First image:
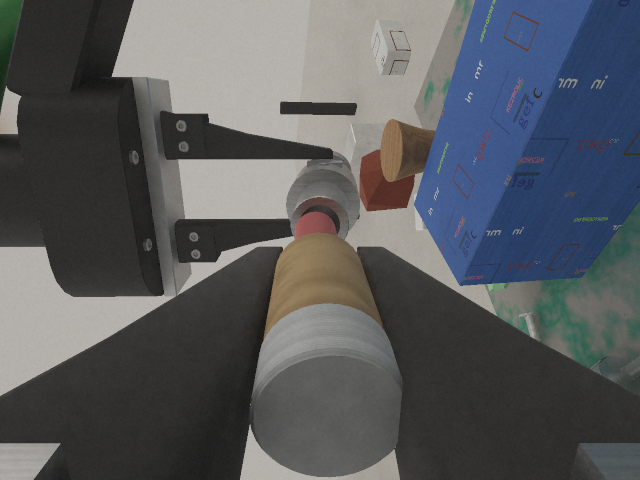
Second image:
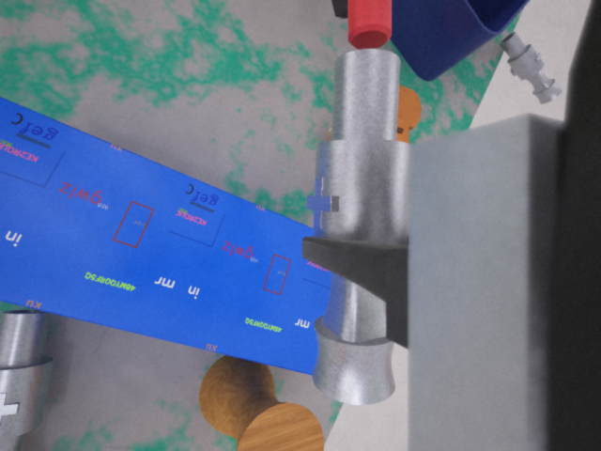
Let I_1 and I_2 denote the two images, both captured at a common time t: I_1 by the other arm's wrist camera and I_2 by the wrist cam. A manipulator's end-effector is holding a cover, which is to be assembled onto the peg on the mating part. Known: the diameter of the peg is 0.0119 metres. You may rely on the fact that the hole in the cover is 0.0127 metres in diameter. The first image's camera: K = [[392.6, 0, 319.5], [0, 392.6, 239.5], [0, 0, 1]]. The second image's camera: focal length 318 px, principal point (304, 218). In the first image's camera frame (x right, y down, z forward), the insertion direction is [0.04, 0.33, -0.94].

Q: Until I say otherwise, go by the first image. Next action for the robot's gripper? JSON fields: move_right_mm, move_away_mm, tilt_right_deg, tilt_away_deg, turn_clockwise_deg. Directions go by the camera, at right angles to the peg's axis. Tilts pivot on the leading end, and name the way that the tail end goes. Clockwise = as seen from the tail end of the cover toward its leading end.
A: {"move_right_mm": -1.5, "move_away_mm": -0.3, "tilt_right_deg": -5, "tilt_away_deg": -1, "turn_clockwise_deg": 0}
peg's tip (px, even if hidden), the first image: (315, 230)
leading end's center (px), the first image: (319, 225)
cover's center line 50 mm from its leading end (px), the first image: (325, 191)
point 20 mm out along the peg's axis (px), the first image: (313, 212)
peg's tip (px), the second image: (369, 40)
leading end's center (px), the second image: (366, 62)
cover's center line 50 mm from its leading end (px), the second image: (359, 238)
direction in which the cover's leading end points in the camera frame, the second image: [0.03, -1.00, -0.07]
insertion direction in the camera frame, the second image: [0.00, -1.00, 0.01]
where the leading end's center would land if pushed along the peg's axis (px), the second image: (366, 43)
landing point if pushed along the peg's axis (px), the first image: (320, 230)

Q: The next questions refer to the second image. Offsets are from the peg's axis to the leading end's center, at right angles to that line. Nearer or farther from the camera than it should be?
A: farther

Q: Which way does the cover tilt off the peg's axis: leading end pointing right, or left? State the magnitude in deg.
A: right, 3°
